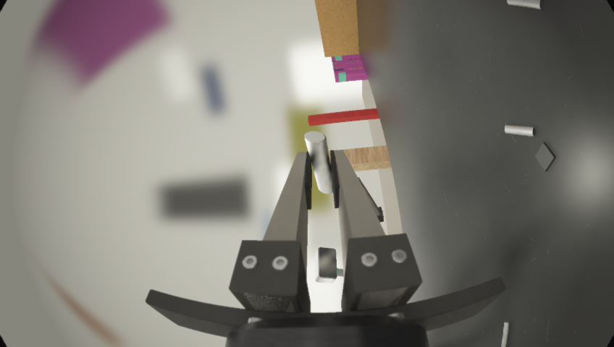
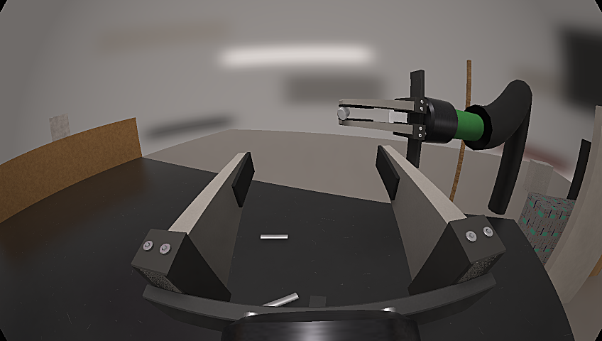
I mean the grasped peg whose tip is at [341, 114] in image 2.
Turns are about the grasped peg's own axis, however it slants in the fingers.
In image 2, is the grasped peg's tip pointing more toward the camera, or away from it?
Toward

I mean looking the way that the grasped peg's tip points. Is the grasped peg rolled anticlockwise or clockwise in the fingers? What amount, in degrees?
Clockwise, 26 degrees
